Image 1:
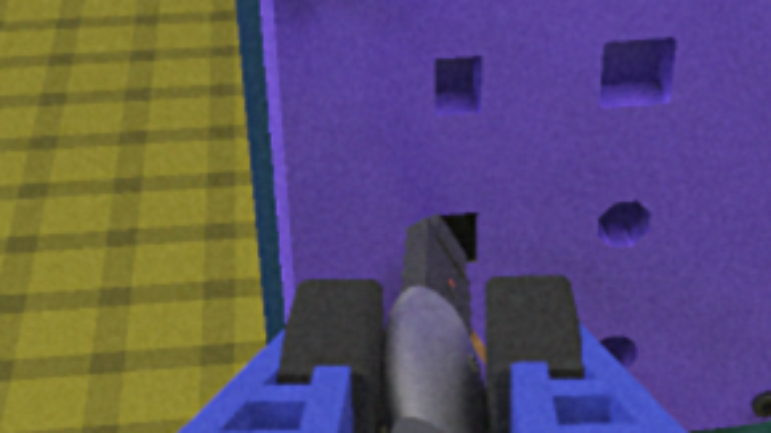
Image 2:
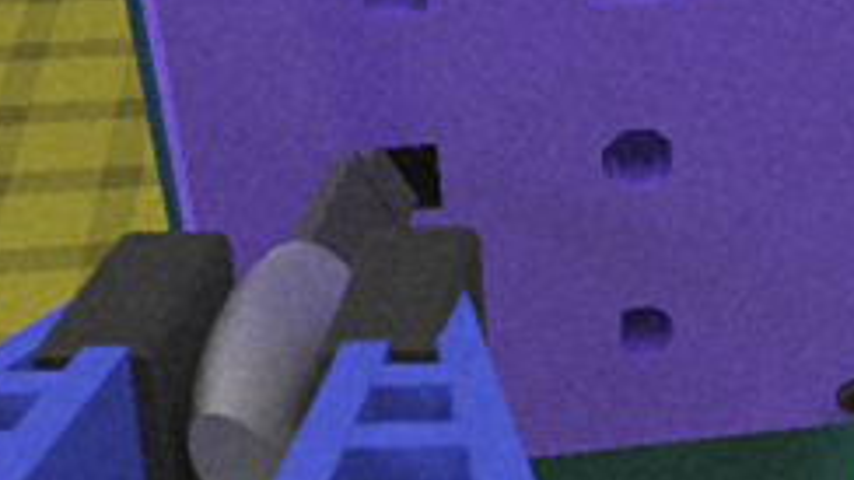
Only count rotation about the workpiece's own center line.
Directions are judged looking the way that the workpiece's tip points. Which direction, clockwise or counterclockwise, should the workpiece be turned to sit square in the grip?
Clockwise

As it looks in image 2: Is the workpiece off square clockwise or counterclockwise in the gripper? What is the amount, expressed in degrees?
Counterclockwise, 30°
